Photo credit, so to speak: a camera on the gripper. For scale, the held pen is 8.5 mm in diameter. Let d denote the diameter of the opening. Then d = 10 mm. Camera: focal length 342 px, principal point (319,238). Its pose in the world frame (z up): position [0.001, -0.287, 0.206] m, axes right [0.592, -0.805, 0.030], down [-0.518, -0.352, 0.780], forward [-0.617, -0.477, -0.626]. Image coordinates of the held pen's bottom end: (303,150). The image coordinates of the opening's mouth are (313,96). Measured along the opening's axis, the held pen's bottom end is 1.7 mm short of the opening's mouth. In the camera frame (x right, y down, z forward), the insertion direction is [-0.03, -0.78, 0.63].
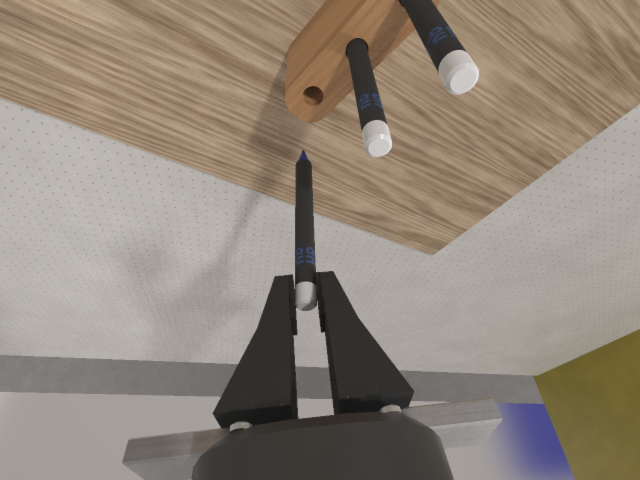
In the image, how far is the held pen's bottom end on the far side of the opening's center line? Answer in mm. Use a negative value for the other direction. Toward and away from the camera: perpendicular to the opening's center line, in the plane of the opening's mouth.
30.1

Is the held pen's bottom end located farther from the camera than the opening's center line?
yes

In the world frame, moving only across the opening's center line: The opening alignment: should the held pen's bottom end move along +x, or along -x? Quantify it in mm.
+x, 27.6 mm

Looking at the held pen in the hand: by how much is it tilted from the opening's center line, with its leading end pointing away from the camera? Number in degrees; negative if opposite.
-1

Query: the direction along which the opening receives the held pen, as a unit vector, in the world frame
[0.00, 0.00, -1.00]

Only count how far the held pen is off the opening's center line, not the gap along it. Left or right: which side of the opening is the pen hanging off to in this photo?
left

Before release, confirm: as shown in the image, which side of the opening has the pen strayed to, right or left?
Left

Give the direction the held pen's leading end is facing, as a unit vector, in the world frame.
[0.00, 0.02, -1.00]

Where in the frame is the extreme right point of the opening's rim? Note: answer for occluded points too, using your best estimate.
(323,96)

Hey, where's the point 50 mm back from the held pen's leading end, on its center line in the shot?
(304,219)

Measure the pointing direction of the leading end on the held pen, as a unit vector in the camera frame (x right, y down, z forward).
[-0.04, -0.79, 0.62]

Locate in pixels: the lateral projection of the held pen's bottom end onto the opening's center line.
(313,98)

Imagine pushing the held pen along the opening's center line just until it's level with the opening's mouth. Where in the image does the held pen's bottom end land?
(303,148)
